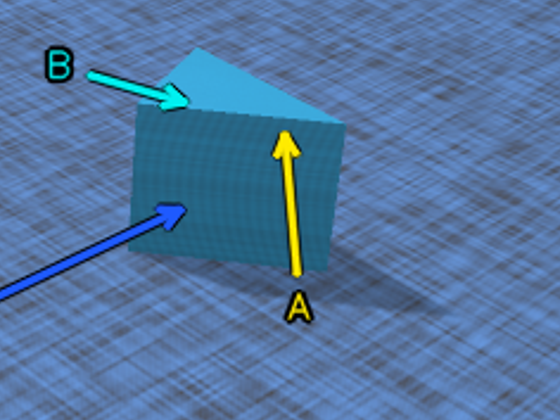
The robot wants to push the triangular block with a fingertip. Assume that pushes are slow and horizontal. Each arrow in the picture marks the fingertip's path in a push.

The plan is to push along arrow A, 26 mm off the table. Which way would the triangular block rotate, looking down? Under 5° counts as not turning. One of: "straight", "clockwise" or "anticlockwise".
anticlockwise
